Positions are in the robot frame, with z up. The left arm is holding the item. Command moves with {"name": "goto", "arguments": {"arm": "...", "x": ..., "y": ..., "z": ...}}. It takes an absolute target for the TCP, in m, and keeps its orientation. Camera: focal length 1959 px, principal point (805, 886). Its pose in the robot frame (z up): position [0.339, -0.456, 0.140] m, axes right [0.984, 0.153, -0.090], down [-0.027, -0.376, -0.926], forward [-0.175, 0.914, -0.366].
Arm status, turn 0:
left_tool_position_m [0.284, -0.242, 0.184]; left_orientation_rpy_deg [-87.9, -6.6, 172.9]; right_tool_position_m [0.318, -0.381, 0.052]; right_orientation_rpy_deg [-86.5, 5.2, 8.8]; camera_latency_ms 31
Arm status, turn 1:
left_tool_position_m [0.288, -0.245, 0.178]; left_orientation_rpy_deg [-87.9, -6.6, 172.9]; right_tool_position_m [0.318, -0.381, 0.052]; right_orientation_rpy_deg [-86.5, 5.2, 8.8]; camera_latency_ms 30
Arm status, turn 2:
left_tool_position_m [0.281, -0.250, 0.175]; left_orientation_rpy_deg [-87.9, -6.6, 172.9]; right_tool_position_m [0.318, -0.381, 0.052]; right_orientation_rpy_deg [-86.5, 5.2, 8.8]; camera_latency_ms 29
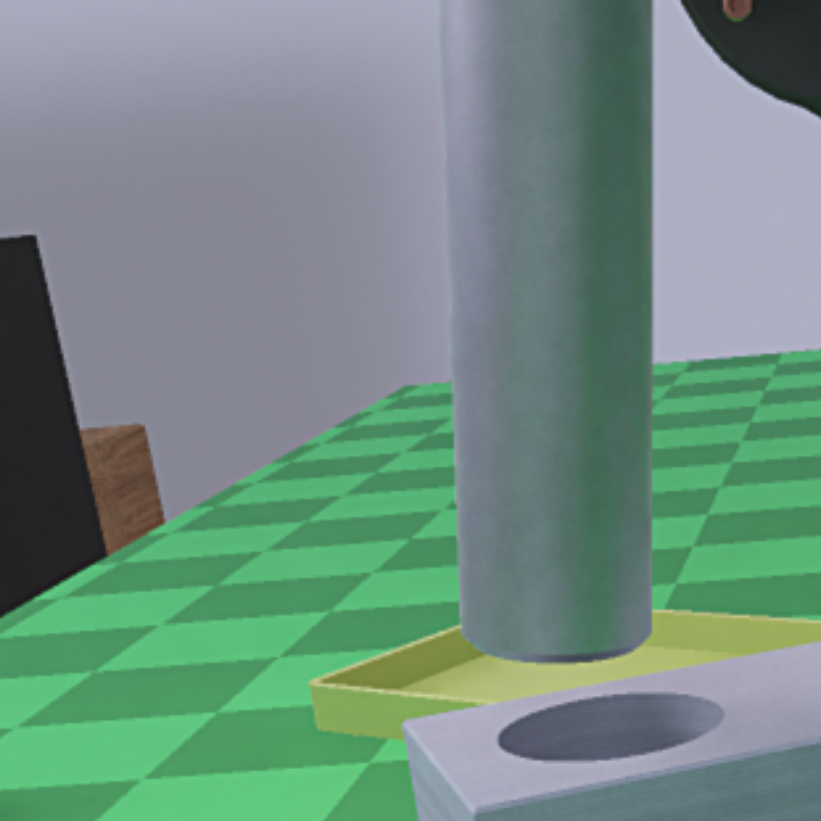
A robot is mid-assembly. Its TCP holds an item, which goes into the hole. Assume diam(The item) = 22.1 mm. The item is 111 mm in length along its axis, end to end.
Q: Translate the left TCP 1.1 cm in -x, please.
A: {"name": "goto", "arguments": {"arm": "left", "x": 0.270, "y": -0.250, "z": 0.175}}

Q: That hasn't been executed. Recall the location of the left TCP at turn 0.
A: [0.284, -0.242, 0.184]

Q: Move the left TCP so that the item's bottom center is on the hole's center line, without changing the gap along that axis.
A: {"name": "goto", "arguments": {"arm": "left", "x": 0.285, "y": -0.247, "z": 0.175}}
